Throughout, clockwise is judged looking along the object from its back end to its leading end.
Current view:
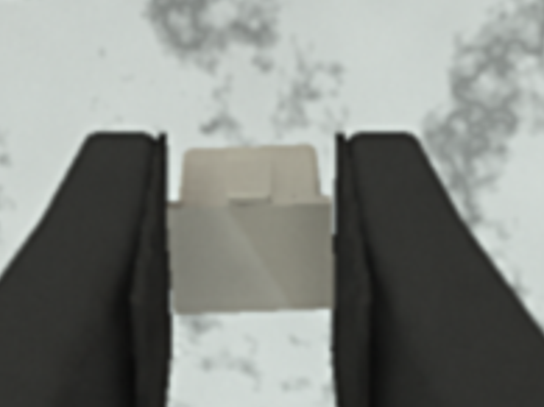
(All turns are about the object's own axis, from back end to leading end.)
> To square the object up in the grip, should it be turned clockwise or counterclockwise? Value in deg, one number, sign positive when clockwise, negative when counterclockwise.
2
